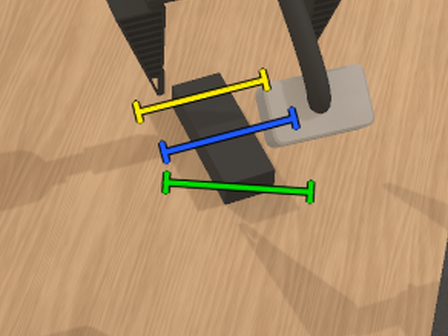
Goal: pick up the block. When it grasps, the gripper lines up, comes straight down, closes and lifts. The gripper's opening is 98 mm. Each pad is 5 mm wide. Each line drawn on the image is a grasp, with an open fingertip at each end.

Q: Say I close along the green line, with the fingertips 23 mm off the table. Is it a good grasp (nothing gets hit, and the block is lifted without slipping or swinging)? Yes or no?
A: No
